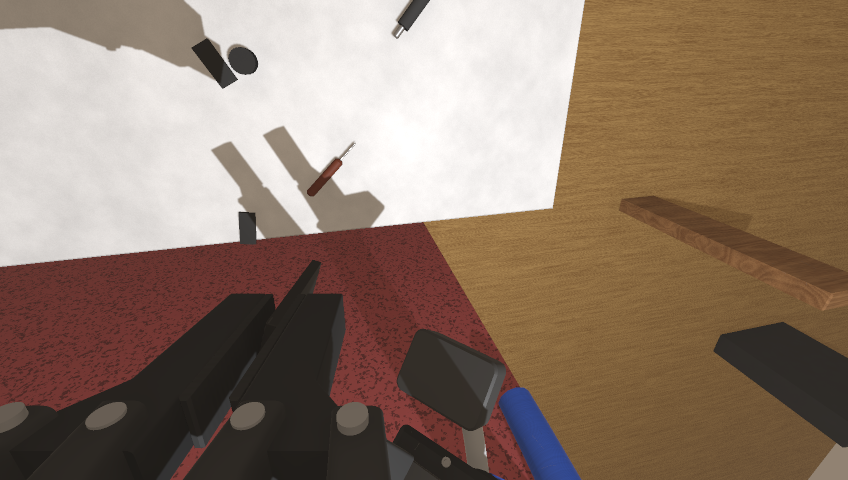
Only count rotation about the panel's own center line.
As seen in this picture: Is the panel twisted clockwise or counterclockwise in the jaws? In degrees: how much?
Clockwise, 20 degrees

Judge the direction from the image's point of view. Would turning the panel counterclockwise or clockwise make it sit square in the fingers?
Counterclockwise

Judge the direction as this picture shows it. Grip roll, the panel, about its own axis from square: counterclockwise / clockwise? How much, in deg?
Clockwise, 20 degrees

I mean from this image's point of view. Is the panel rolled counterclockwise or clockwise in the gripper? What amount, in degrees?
Clockwise, 20 degrees
